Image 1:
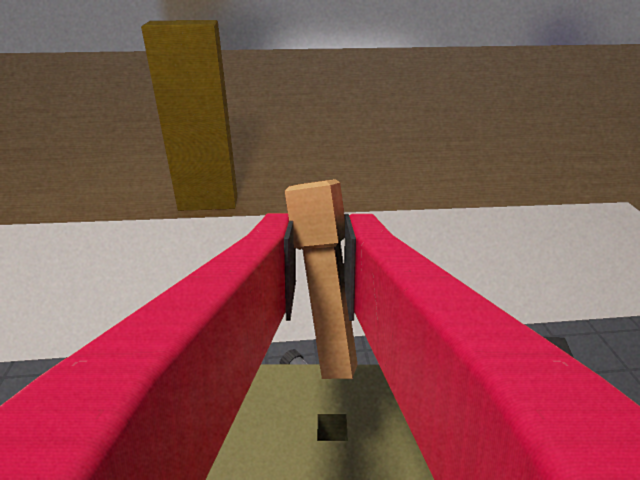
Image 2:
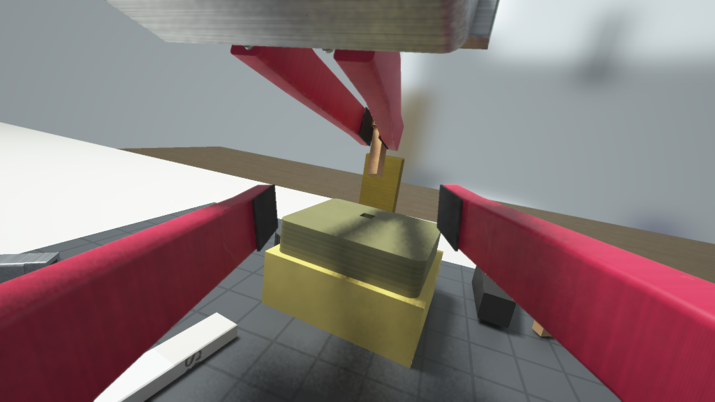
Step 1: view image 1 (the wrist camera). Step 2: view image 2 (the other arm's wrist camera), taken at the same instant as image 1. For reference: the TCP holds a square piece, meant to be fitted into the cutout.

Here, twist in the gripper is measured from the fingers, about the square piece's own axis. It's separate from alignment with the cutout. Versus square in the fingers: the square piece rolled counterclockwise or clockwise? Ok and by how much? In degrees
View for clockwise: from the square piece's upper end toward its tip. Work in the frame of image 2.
15° clockwise
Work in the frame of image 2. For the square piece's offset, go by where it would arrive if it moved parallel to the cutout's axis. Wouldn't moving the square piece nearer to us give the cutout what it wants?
No
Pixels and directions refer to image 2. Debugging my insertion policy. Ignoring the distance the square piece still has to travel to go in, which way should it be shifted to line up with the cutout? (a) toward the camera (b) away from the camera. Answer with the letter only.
b
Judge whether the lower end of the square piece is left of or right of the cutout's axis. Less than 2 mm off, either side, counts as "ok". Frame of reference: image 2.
ok
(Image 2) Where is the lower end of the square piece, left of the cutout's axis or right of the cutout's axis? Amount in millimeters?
0.3 mm right
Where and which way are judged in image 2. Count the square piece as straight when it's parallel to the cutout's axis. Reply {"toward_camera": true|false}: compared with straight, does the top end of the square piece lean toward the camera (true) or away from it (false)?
{"toward_camera": false}
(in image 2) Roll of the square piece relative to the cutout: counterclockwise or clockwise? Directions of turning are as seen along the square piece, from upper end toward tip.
Clockwise
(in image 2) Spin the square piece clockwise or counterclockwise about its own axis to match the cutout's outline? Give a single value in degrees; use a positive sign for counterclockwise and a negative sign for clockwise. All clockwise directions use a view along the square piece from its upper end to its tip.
+13
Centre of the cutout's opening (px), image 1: (332, 427)
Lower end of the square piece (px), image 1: (340, 371)
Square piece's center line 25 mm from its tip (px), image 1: (327, 285)
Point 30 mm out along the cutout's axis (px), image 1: (333, 364)
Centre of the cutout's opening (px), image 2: (367, 215)
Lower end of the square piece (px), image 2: (374, 175)
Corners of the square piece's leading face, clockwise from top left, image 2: (366, 174), (376, 173), (382, 177), (372, 177)
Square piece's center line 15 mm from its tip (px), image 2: (377, 156)
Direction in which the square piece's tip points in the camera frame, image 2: [-0.16, 0.97, -0.20]
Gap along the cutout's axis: 31.9 mm
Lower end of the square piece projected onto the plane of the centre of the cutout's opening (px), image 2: (367, 217)
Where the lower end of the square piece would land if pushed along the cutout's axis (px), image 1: (337, 438)
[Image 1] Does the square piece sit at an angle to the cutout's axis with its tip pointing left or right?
Right
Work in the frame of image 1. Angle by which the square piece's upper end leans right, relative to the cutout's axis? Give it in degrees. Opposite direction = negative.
-9
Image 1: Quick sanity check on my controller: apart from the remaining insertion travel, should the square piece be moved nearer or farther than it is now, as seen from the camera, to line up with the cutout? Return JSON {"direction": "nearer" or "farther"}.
{"direction": "farther"}
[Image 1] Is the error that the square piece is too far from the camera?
No
